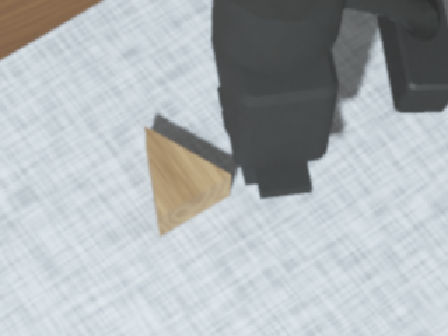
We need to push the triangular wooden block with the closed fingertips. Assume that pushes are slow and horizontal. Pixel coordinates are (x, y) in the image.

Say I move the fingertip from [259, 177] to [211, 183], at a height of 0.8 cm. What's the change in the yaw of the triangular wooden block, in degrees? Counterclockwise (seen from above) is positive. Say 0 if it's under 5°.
-10
